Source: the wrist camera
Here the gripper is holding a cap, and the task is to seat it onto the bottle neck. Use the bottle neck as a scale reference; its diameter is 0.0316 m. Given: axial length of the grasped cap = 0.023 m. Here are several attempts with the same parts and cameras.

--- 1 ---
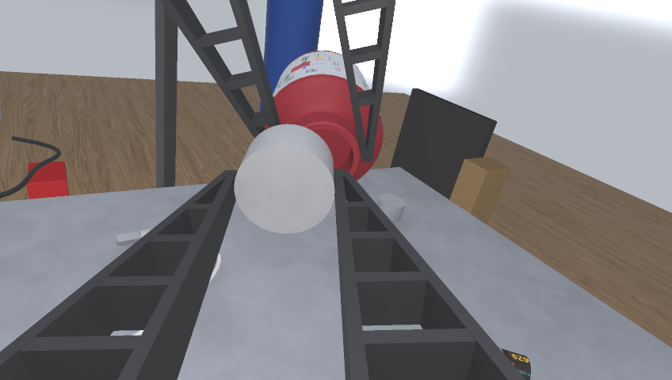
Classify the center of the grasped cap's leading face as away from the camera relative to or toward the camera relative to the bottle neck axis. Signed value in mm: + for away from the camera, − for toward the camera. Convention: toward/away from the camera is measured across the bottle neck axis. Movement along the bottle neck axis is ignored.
3.7
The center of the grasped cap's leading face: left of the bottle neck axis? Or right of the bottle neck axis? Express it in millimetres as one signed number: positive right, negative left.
-13.3
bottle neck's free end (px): (322, 158)

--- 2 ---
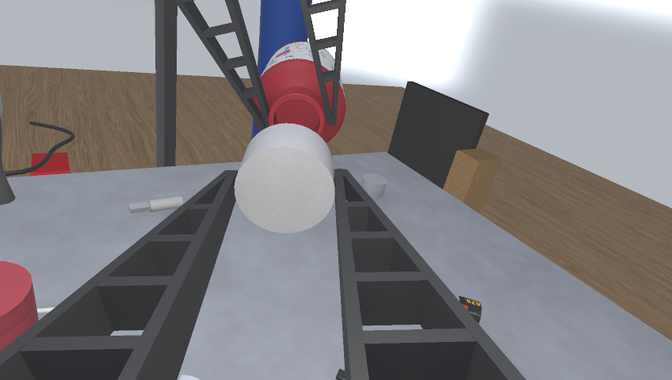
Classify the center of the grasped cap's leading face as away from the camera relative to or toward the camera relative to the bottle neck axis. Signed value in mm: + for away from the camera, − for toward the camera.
-3.1
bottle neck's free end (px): (296, 121)

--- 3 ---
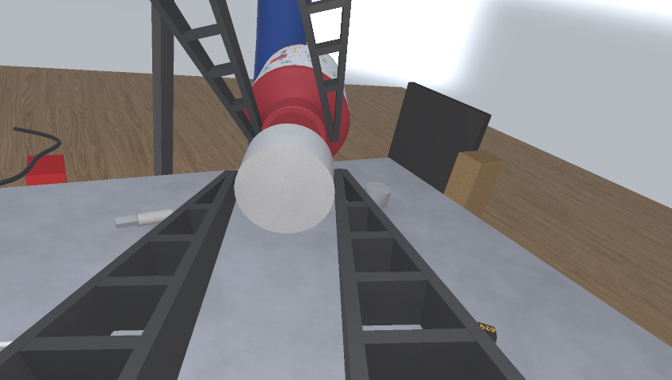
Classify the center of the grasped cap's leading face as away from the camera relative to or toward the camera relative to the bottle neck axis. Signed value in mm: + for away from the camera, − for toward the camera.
0.0
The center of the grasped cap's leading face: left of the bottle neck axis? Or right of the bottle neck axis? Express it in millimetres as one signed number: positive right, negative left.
0.0
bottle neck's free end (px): (293, 138)

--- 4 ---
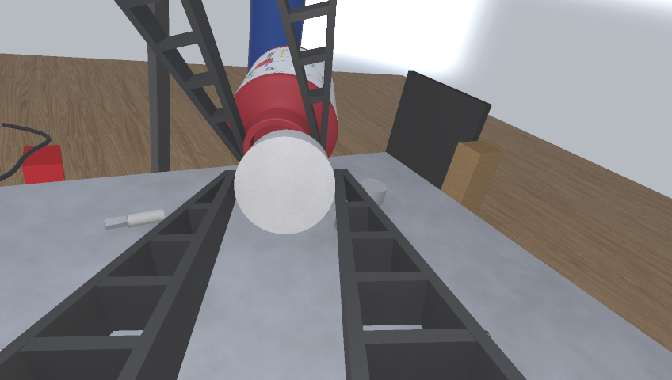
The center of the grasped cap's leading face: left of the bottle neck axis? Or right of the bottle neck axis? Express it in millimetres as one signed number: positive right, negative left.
5.9
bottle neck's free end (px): (277, 151)

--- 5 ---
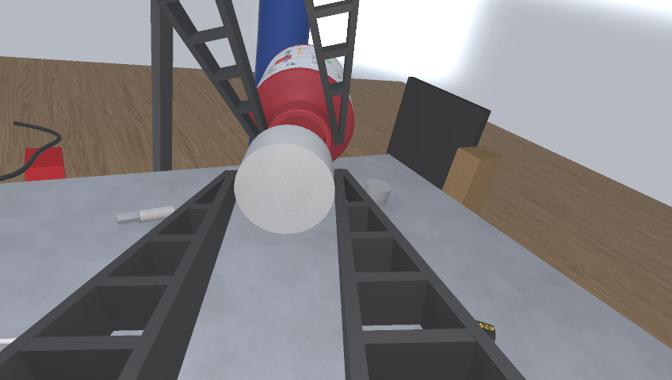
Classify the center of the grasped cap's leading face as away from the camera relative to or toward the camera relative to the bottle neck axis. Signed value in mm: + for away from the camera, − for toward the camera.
-0.8
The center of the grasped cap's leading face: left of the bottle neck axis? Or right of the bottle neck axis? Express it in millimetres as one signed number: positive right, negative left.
-2.8
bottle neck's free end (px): (299, 141)
